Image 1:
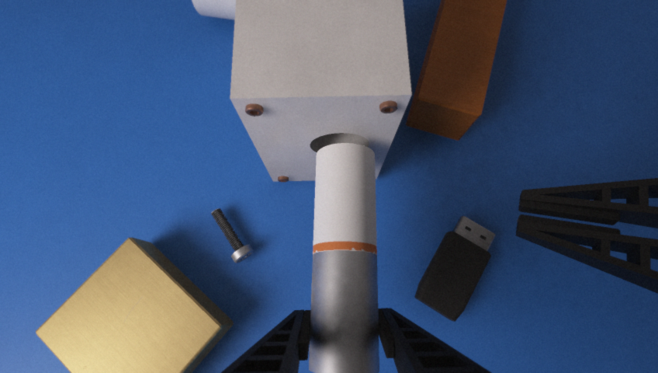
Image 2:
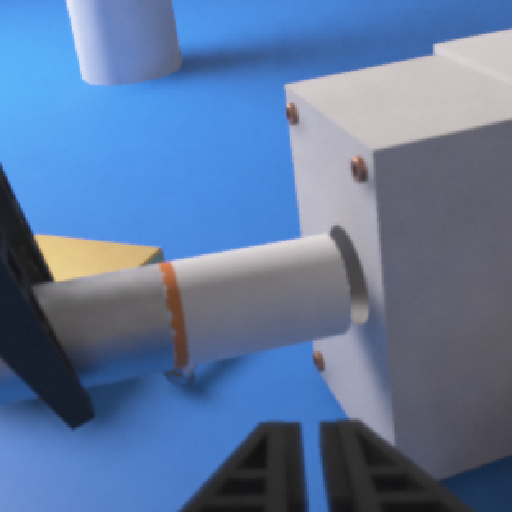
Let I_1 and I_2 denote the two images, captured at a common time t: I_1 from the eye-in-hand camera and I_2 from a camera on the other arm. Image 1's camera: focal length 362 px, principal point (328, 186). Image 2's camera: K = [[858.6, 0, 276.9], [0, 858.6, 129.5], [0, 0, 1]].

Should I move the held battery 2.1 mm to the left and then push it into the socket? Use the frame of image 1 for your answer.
No. Tilt the held battery's rear end 2 degrees to the right and 3 degrees away from the viewer, pivoting on its tip. Then make that move, and push it straight in.
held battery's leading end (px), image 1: (345, 154)
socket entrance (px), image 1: (339, 145)
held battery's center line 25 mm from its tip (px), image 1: (345, 222)
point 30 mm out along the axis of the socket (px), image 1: (342, 227)
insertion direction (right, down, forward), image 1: [-0.02, -0.96, 0.28]
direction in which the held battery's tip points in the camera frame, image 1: [0.02, -0.94, 0.33]
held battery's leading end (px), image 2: (335, 283)
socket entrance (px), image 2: (347, 274)
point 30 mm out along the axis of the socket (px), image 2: (211, 310)
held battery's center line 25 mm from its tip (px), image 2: (218, 305)
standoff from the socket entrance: 3.7 mm
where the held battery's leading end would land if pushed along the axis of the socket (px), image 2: (351, 279)
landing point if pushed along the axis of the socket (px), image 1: (345, 145)
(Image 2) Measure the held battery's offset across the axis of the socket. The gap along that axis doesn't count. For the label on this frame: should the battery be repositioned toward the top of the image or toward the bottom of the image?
Top
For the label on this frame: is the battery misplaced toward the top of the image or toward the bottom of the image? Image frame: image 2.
Bottom
